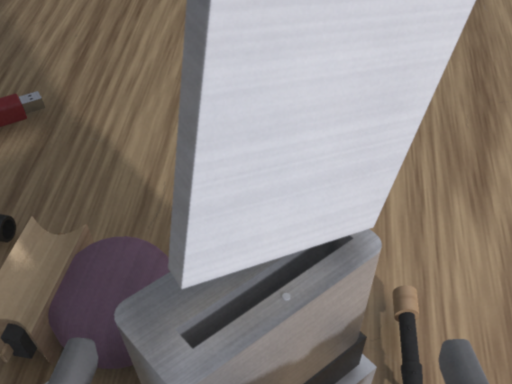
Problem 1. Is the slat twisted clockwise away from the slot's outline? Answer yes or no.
Yes
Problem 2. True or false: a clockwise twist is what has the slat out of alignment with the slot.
True
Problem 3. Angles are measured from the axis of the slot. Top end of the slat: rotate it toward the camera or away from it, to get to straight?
Toward
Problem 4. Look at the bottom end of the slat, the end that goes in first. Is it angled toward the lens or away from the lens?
toward
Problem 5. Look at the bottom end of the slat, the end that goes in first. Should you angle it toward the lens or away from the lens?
away
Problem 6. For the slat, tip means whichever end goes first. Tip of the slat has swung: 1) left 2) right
1
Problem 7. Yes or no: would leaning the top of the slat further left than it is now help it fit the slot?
yes
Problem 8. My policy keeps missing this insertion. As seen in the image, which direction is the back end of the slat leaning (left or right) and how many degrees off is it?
Right, 11 degrees
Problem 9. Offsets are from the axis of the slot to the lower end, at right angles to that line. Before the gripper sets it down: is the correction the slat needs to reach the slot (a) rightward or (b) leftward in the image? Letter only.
b
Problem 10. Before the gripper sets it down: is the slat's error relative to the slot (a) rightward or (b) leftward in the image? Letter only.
a
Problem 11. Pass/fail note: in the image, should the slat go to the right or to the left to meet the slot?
To the left
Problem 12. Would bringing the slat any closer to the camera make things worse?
Yes
